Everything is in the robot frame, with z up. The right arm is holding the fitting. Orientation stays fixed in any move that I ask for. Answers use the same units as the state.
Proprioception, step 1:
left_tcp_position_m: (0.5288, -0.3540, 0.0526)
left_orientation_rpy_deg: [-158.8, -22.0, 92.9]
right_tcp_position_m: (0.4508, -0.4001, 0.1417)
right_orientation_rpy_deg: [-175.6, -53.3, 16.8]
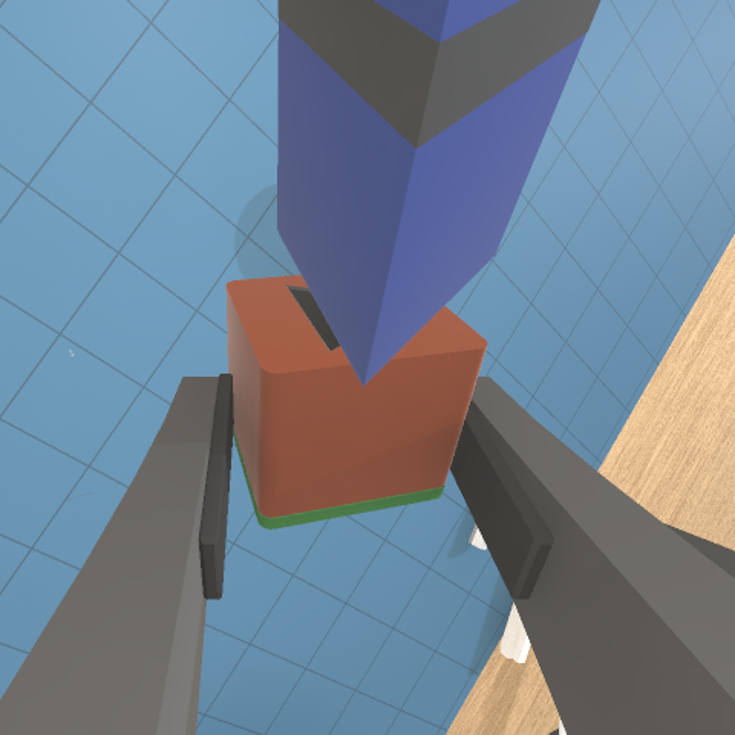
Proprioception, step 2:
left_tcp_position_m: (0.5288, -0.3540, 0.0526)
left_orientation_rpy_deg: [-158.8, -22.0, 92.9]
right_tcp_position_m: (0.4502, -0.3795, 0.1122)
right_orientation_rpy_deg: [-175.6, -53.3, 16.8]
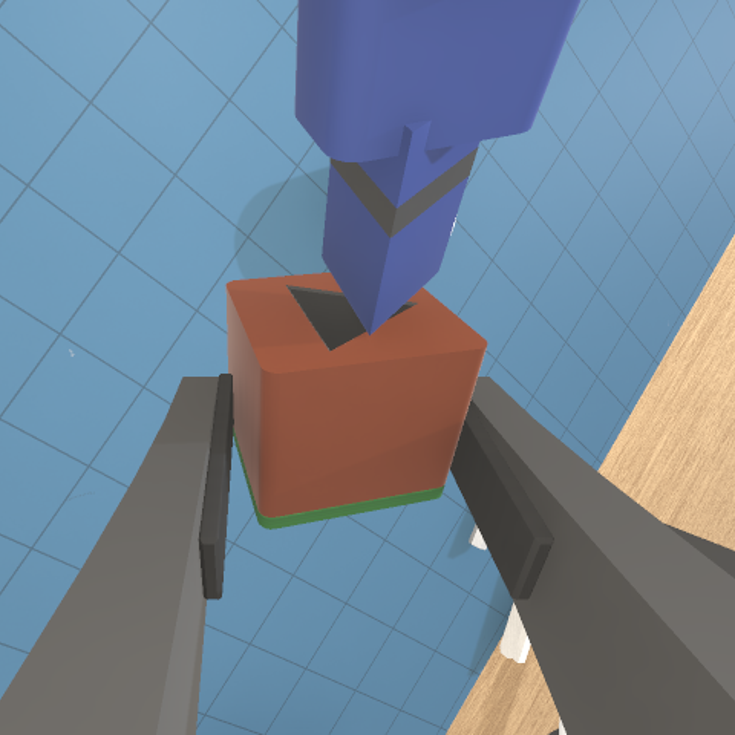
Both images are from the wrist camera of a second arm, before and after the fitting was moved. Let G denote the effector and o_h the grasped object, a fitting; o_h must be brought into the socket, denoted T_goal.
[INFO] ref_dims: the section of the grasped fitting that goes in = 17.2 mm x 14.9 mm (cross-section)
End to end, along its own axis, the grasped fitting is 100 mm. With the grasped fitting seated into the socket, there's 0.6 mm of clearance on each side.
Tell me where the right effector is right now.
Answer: (0.4502, -0.3795, 0.1122)
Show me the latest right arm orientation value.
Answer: [-175.6, -53.3, 16.8]
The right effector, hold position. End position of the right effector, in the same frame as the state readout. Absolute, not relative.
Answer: (0.4502, -0.3795, 0.1122)
